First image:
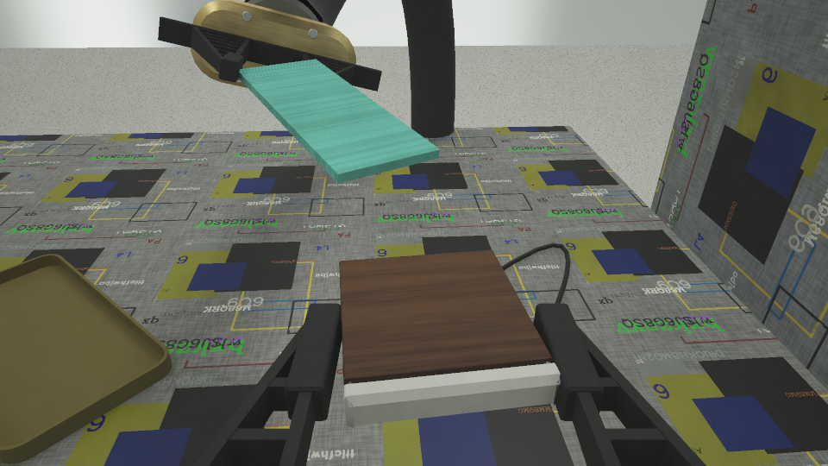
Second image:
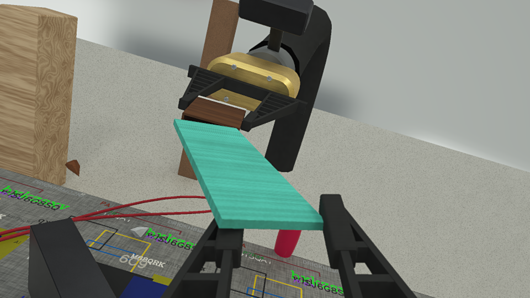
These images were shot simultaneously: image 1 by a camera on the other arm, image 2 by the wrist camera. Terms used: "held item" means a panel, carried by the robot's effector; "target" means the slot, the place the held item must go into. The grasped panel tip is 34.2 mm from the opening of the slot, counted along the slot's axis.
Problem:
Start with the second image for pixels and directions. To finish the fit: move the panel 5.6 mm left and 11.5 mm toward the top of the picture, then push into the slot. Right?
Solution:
No. That move goes the wrong way. Swing the panel's rear end 24° left, pivoting on its leading end. Move the panel 5.6 mm left and 11.5 mm toward the bottom of the picture. Then slide it straight in.

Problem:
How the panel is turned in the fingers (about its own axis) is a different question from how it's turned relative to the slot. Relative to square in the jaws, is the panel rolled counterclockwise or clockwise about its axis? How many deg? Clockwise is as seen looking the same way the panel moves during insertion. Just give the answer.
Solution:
Clockwise, 16°
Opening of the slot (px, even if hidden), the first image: [417, 267]
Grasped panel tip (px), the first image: [391, 165]
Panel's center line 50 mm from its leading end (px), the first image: [320, 104]
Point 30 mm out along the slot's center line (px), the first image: [401, 212]
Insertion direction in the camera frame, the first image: [0.14, 0.46, -0.87]
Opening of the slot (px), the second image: [210, 125]
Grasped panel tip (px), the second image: [205, 126]
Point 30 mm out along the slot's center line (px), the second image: [198, 143]
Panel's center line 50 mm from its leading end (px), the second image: [233, 164]
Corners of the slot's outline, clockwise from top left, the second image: [184, 114], [236, 129], [235, 135], [183, 120]
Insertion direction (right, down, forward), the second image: [0.05, -0.39, 0.92]
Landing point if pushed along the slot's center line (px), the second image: [218, 107]
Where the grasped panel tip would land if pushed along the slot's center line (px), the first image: [407, 220]

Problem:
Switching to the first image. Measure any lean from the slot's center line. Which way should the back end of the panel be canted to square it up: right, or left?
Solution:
It should be canted right.

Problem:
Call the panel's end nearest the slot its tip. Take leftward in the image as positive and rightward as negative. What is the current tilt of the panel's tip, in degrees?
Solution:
-20°
